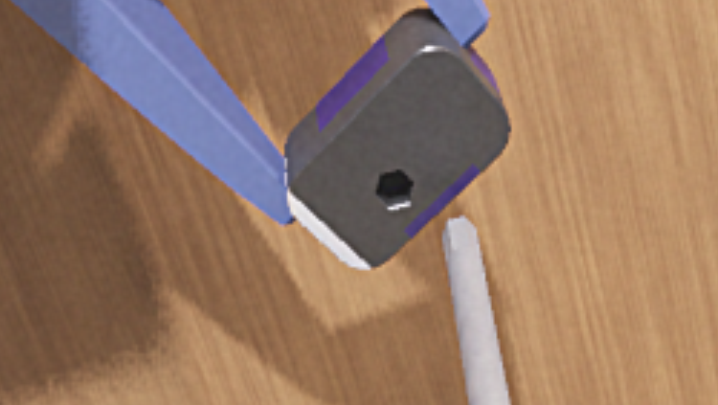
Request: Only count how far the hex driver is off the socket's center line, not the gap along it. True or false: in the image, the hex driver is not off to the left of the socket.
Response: True
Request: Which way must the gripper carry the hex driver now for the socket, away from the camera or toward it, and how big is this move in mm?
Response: Toward the camera, 5.2 mm.
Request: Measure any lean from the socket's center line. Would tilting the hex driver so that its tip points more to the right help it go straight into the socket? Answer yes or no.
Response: no
